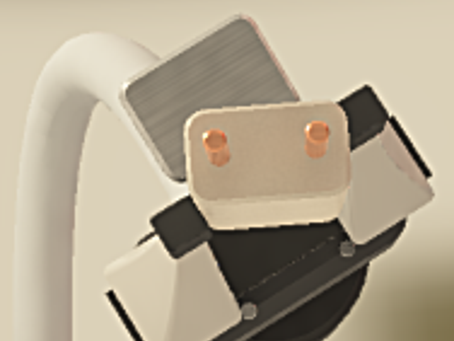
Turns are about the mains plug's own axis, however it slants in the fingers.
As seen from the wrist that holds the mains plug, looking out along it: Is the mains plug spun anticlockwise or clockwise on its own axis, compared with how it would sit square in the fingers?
Anticlockwise

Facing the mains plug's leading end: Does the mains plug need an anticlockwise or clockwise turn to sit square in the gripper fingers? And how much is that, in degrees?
28° anticlockwise

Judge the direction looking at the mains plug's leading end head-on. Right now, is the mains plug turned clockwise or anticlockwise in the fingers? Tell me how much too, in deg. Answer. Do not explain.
28° clockwise
